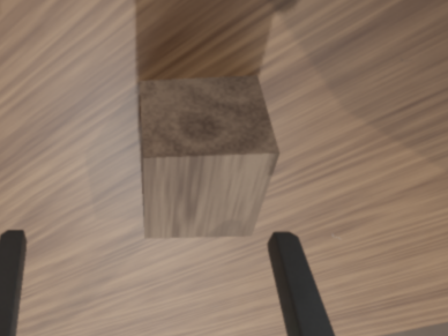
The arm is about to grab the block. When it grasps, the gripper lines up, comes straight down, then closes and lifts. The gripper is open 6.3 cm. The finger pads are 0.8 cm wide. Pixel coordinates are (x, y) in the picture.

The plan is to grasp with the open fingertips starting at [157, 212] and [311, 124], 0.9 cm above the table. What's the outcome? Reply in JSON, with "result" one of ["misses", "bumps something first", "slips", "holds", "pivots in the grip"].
{"result": "slips"}
